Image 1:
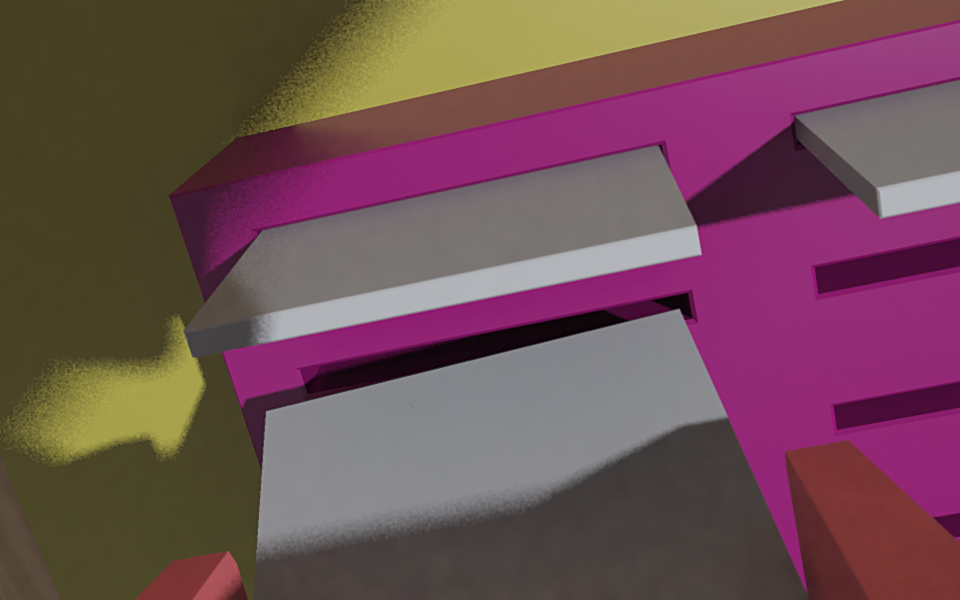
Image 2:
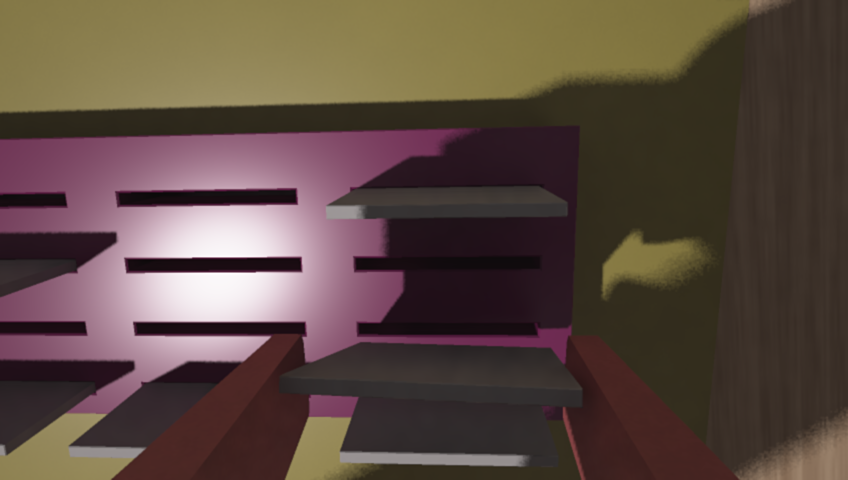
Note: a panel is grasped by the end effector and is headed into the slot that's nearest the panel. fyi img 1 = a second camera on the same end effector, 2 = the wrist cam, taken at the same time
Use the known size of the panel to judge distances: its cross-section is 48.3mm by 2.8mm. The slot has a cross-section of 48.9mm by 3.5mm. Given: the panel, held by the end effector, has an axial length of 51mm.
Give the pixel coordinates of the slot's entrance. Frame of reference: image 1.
(492, 346)
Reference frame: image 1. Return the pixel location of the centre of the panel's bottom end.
(473, 368)
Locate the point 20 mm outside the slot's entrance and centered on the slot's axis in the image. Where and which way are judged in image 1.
(486, 419)
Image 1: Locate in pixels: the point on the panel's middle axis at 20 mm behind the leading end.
(495, 493)
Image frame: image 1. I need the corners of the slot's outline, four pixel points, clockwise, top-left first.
(298, 371), (688, 293), (693, 320), (306, 396)
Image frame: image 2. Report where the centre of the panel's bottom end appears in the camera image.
(453, 350)
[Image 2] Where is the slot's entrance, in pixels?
(447, 329)
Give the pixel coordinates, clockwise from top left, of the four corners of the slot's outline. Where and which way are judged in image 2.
(358, 323), (538, 323), (538, 336), (358, 335)
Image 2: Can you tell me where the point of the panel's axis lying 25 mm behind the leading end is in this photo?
(441, 365)
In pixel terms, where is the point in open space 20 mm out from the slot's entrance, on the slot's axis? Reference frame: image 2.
(446, 360)
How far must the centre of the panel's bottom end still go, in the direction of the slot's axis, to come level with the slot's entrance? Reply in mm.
10 mm
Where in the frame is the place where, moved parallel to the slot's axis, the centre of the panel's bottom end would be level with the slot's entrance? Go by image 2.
(452, 335)
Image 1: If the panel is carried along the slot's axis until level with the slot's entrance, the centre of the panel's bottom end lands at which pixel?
(477, 336)
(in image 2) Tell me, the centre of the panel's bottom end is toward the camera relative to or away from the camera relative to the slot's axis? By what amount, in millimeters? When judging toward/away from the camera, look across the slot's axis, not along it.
Away, 2 mm
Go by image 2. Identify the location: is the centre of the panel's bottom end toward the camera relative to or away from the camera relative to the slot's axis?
Away
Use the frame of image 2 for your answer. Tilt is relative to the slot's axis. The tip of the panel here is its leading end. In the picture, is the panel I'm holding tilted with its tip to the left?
No
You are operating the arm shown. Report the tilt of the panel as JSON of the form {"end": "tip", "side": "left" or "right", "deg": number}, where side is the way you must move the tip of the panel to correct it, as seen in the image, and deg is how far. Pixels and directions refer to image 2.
{"end": "tip", "side": "left", "deg": 5.6}
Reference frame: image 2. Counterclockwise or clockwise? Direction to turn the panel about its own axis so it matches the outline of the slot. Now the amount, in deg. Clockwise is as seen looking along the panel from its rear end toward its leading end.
0.0 degrees
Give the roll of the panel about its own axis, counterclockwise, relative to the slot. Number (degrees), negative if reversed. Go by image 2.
0.0
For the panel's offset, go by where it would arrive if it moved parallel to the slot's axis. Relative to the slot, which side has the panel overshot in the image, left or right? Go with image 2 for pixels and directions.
Right
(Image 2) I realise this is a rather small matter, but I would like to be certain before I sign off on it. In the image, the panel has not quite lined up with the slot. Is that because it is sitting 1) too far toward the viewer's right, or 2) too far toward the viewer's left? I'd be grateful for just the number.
1
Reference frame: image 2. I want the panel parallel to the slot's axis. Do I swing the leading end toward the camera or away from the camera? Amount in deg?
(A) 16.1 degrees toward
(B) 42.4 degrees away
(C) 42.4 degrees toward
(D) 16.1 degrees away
A
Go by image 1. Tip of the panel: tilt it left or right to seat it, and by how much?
Right by 10.4°
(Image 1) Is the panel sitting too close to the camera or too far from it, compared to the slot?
Too close
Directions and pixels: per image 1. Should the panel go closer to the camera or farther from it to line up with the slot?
Farther
